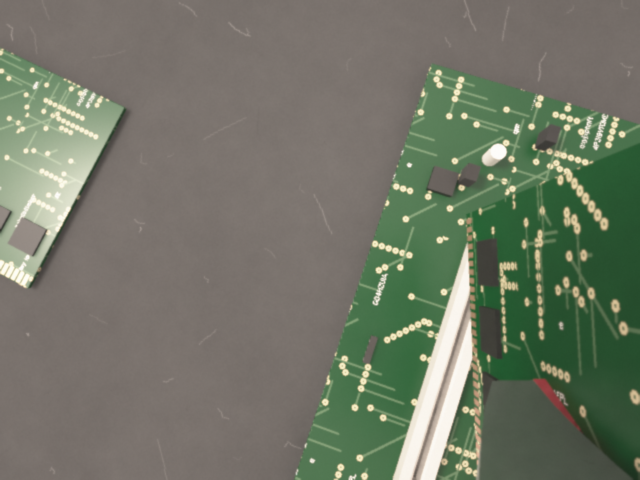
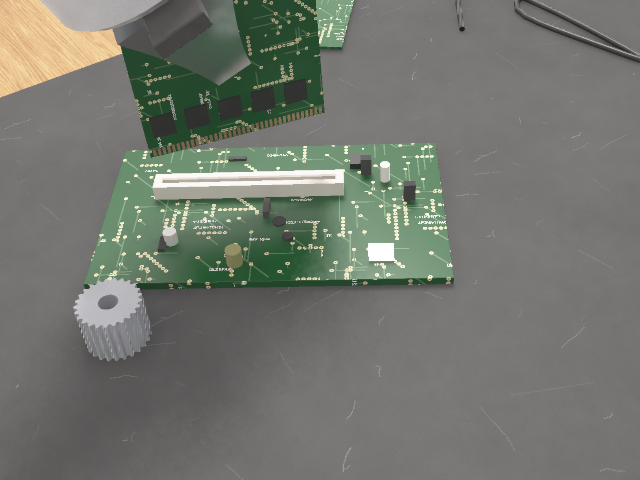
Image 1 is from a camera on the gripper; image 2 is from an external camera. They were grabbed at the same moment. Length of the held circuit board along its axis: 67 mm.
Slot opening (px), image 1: (455, 353)
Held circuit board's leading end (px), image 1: (476, 374)
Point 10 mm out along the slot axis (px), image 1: (464, 359)
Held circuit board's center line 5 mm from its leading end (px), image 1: (483, 379)
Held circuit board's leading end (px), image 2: (239, 134)
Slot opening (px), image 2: (248, 178)
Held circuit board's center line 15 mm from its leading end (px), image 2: (234, 105)
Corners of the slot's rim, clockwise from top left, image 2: (164, 178), (333, 174), (333, 178), (164, 182)
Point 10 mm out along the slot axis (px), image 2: (245, 160)
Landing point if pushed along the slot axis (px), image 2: (245, 177)
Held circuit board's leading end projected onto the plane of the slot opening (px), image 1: (452, 358)

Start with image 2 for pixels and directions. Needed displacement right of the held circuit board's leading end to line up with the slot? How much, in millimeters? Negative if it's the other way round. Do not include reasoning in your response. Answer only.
1.4

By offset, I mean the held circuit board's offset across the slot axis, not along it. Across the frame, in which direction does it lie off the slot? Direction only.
left

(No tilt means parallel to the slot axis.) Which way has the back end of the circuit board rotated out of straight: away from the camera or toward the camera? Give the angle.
Toward the camera, 2°

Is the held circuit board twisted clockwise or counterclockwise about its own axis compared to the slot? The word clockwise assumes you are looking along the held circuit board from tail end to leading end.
Counterclockwise

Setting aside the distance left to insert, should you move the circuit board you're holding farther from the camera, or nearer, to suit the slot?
Nearer

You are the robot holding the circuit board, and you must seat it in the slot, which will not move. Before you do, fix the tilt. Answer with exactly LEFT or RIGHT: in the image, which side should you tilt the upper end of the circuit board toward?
RIGHT

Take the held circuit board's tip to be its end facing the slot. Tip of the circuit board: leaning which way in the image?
Right

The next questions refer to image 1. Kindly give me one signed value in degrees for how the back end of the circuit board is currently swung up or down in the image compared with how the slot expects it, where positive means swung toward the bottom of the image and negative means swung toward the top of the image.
+2°
